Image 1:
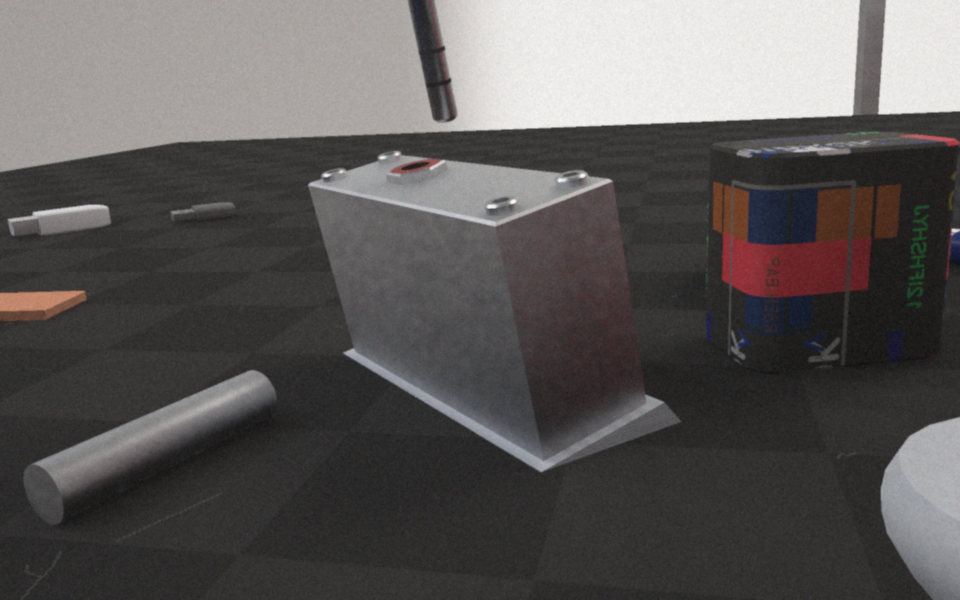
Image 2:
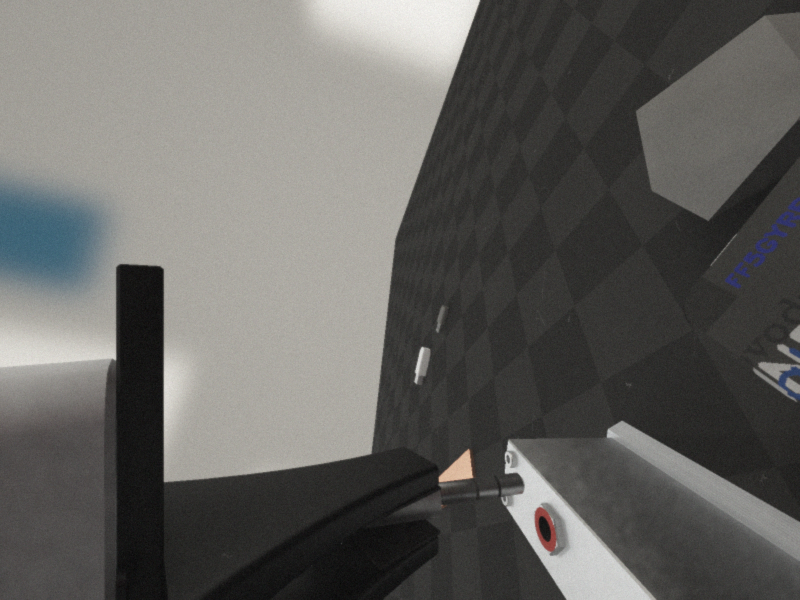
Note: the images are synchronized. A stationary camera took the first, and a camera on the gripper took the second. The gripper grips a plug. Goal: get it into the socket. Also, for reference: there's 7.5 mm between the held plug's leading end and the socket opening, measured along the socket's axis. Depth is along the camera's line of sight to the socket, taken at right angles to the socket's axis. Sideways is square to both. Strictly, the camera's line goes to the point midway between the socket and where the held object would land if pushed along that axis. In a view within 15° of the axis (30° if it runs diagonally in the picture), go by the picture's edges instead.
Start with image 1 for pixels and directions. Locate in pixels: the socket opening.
[415, 166]
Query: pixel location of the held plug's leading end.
[446, 120]
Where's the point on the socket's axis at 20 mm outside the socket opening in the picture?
[395, 81]
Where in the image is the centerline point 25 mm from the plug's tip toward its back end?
[424, 15]
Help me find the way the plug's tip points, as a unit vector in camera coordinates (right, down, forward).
[0.19, 0.88, 0.43]
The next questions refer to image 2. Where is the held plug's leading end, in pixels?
[520, 482]
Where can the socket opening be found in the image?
[544, 528]
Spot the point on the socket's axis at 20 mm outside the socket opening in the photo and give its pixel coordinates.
[486, 532]
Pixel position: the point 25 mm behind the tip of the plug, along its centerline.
[449, 492]
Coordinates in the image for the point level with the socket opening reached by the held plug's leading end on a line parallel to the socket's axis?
[541, 482]
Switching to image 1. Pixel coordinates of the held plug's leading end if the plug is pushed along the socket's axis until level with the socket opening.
[452, 150]
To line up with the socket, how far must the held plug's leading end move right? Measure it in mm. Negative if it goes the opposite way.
-10
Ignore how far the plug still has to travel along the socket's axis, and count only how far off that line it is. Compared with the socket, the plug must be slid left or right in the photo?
Left
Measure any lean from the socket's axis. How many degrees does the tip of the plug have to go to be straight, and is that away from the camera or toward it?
5.2°, toward the camera
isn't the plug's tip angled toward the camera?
no
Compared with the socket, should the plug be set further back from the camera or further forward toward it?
Further forward
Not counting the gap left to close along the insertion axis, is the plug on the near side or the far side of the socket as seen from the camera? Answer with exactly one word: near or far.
far
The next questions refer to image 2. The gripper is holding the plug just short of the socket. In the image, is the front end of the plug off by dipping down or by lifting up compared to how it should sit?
up
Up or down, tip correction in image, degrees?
Down 4.6°
